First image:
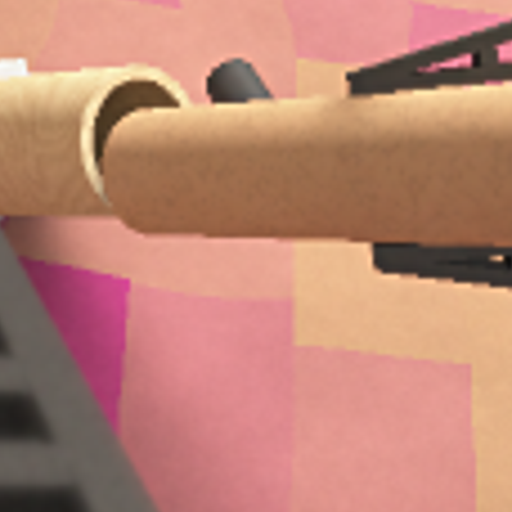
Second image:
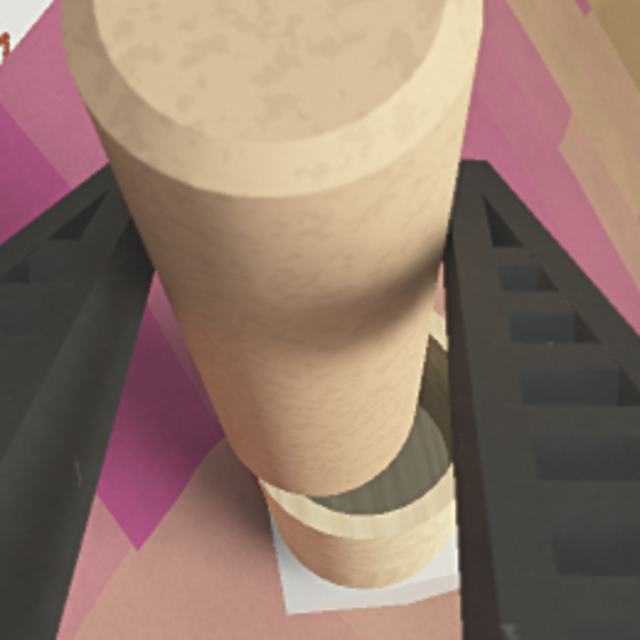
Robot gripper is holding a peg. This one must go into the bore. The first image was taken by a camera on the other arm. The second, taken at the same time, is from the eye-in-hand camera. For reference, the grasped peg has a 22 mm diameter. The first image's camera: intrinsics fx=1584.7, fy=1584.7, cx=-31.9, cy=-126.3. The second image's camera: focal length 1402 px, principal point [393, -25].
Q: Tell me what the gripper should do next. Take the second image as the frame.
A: Shift the peg 5.2 mm to the right and 1.3 mm toward the bottom of the picture. Then push it straight in.
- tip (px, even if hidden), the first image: [143, 172]
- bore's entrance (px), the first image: [142, 141]
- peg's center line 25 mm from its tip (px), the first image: [239, 170]
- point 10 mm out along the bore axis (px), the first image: [178, 140]
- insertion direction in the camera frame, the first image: [-0.54, 0.16, 0.83]
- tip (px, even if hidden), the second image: [318, 395]
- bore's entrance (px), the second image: [364, 408]
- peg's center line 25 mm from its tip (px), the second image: [312, 339]
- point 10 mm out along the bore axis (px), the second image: [364, 387]
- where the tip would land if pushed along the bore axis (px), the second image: [318, 397]
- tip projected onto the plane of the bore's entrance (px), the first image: [141, 172]
